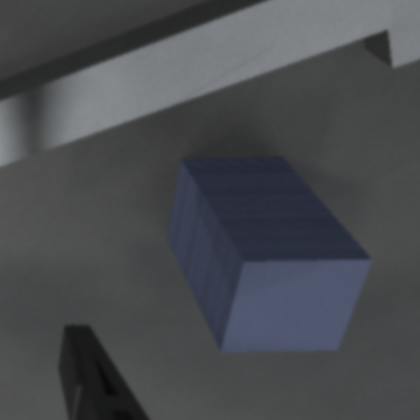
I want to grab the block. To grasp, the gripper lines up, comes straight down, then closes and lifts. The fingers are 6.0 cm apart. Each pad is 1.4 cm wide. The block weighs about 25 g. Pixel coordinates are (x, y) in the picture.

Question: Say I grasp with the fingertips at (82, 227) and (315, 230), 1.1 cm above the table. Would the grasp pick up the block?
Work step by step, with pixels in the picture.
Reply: Way in: clear.
The fingers overlap it by 2.8 cm from their tips.
Width at the pads: 2.6 cm
Once gripped, the pads press on it head-on.
Weight: about 25 g
Center of mass: (253, 247), 0.1 cm horizontally from the middle of where it's gripped
The pads can hold that.
Answer: Yes.
